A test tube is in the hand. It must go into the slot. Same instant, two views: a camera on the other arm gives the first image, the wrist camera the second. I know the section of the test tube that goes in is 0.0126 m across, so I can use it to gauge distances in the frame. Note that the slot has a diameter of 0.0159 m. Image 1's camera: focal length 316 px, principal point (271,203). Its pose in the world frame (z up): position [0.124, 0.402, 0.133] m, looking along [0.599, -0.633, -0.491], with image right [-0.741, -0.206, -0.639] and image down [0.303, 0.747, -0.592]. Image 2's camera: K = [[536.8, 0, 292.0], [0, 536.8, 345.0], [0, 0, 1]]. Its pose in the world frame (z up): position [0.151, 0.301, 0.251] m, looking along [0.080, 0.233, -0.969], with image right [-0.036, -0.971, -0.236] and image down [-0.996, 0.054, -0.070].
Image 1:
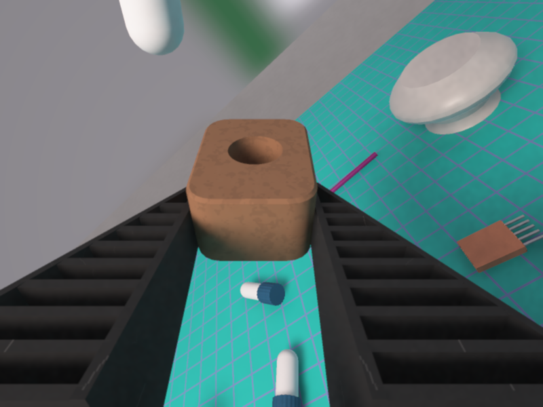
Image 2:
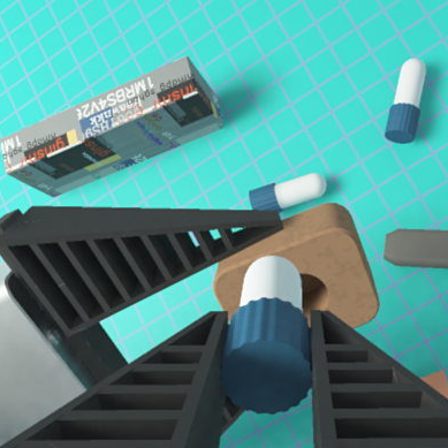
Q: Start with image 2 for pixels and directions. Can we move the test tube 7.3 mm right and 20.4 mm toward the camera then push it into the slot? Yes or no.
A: No. That move goes the wrong way. Shift the test tube 7.3 mm right and 20.4 mm away from the camera. Then push it straight in.
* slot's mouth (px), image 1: (255,149)
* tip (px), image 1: (161,53)
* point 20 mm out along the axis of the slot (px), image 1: (252,78)
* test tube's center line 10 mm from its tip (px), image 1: (151,4)
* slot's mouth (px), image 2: (301,297)
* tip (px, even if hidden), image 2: (273,272)
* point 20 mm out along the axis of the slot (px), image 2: (302,334)
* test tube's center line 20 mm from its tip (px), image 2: (270,316)
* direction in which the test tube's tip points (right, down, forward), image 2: [0.00, -0.55, 0.83]
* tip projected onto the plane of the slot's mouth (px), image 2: (276,230)
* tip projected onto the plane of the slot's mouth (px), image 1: (181,147)
